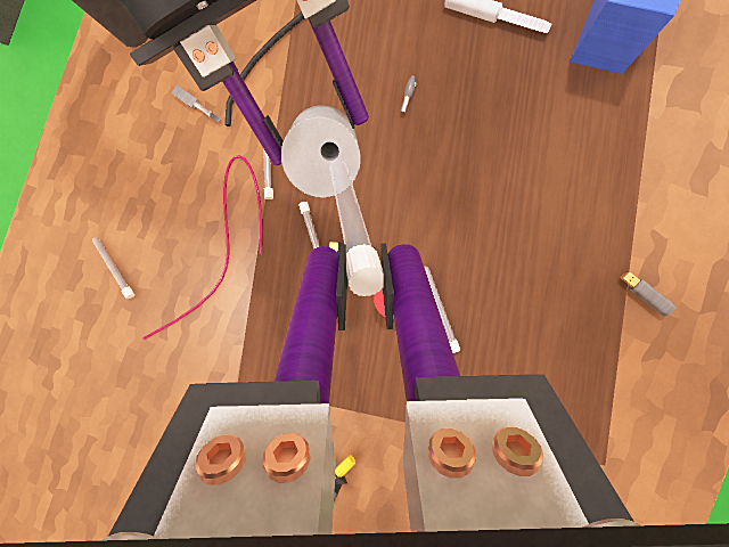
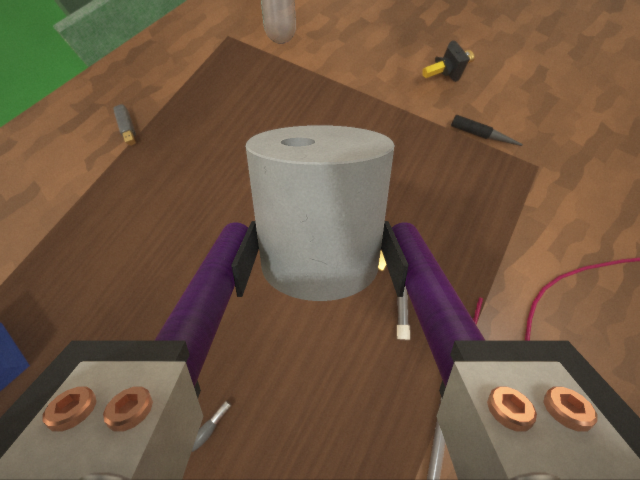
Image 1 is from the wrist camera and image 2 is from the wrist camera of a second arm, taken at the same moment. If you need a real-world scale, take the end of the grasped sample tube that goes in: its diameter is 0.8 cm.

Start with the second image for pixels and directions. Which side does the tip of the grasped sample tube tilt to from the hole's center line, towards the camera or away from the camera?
towards

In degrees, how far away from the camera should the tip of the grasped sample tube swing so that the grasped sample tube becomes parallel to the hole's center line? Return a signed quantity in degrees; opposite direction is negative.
+5

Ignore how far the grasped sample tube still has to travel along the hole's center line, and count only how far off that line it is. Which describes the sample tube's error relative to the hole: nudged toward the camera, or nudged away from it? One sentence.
It's nudged away from the camera.
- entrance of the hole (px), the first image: (329, 151)
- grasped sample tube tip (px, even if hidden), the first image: (337, 164)
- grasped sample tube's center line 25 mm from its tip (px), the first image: (342, 185)
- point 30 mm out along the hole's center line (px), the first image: (329, 167)
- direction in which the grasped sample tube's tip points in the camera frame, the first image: [-0.15, -0.60, 0.79]
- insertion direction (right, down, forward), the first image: [-0.07, -0.55, 0.83]
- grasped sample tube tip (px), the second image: (281, 43)
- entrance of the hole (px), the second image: (298, 141)
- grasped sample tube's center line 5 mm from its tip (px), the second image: (279, 19)
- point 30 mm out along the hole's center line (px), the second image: (293, 10)
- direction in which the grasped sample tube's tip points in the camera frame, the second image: [0.04, 0.89, 0.45]
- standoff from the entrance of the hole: 23.7 mm
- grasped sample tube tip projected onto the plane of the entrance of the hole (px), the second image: (287, 140)
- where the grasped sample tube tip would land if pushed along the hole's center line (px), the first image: (337, 152)

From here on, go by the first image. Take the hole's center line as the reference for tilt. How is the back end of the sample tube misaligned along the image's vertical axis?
Tilted down
